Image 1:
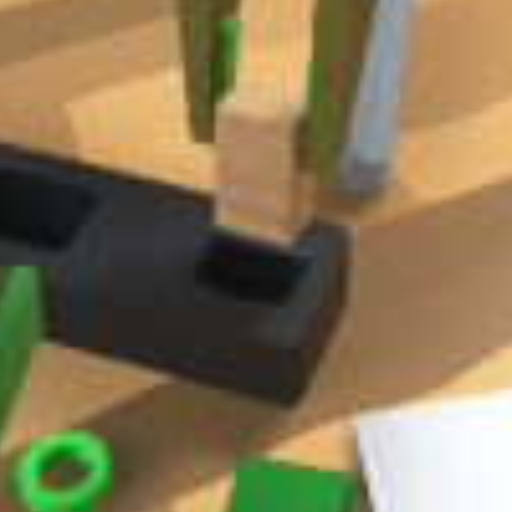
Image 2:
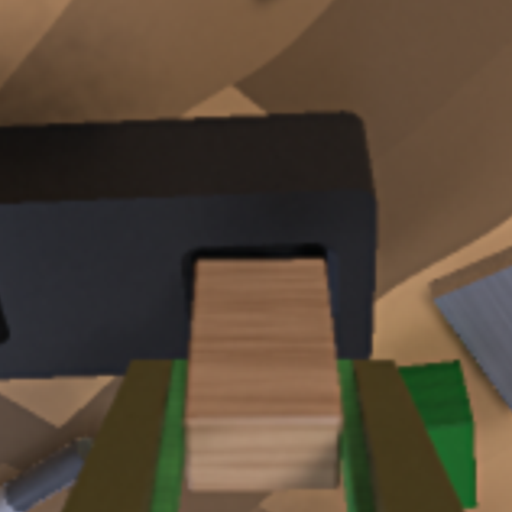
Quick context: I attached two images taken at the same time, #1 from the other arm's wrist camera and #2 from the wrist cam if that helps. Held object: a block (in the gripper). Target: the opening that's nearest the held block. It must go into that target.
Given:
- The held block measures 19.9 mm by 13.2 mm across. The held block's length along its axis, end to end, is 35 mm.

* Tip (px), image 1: [262, 222]
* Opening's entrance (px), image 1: [251, 266]
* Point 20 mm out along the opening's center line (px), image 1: [248, 208]
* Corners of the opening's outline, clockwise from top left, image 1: [221, 232], [307, 254], [283, 302], [194, 278]
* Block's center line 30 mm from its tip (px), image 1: [265, 121]
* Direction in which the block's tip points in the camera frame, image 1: [-0.07, 0.84, 0.54]
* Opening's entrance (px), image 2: [261, 288]
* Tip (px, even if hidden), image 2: [260, 291]
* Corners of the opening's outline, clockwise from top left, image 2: [189, 255], [328, 249], [328, 319], [198, 324]
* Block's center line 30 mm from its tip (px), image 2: [263, 428]
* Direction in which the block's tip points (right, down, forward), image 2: [-0.01, -0.54, 0.84]
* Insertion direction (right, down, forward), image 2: [-0.01, -0.63, 0.77]
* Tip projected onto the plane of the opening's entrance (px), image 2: [260, 256]
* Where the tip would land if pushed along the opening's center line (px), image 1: [263, 246]
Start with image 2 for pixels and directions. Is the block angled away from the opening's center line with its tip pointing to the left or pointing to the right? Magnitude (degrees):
0°
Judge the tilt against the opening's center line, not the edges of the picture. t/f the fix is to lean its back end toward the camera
false
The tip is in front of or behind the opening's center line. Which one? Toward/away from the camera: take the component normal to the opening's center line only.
In front
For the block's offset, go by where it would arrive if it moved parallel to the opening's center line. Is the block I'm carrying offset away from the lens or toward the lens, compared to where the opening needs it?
It's offset toward the lens.
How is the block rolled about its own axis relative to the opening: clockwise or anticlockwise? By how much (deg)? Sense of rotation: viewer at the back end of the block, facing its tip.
Clockwise, 3°
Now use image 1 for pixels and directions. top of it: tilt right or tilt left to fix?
left
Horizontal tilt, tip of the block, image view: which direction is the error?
Left
